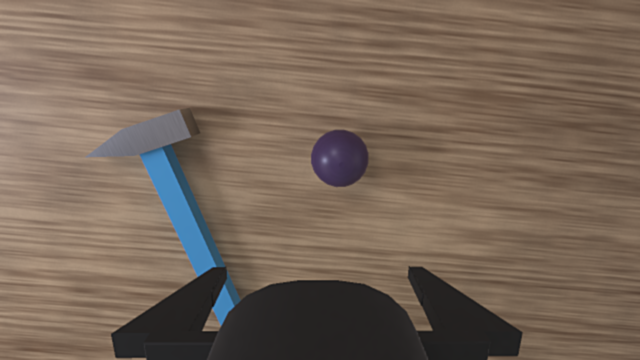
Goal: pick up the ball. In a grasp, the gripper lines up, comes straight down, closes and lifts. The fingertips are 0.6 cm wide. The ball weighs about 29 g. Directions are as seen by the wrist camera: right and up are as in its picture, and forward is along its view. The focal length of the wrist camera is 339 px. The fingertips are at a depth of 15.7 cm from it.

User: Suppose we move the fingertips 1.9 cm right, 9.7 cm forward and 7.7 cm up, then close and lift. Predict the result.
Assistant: It slips out as the fingers close.

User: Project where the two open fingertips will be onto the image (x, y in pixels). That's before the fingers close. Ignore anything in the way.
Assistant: (287, 133) and (399, 133)

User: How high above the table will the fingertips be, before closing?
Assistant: 2.9 cm
